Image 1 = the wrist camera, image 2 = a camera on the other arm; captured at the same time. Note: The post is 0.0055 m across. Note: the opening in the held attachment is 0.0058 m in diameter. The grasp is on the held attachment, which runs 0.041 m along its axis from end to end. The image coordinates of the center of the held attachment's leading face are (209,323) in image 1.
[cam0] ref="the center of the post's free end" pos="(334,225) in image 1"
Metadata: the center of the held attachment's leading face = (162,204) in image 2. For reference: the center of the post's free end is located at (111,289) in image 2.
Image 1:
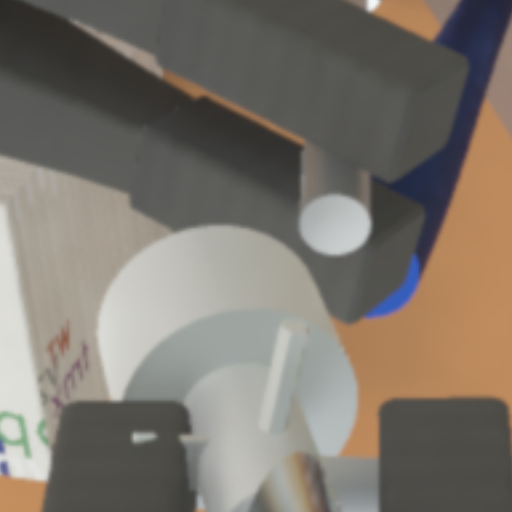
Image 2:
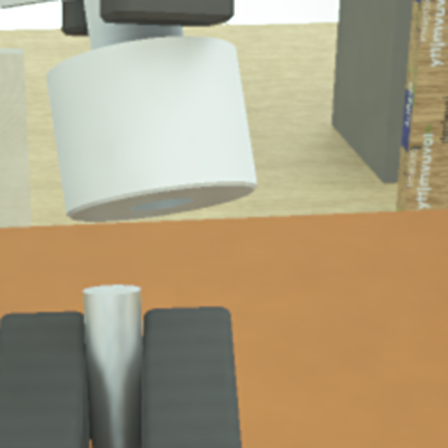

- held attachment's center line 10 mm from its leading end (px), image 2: (145,93)
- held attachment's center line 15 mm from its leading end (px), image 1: (246,433)
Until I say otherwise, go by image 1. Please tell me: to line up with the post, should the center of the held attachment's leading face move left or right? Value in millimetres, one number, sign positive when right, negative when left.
9.0
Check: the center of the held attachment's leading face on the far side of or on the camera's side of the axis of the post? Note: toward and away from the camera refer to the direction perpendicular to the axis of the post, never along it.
far side
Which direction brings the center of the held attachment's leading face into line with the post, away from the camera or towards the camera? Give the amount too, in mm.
4.0 mm towards
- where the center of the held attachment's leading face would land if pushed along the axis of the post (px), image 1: (217,259)
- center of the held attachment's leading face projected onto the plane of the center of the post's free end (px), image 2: (165,303)
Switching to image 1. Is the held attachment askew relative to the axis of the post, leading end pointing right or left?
left
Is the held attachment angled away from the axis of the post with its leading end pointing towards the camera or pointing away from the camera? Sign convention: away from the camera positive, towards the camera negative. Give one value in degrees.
5
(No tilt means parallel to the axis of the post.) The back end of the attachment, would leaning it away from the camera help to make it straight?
Yes
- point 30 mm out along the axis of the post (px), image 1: (328,471)
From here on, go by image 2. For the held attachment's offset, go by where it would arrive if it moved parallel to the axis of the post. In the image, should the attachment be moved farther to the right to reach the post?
No
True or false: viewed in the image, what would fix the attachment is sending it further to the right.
False
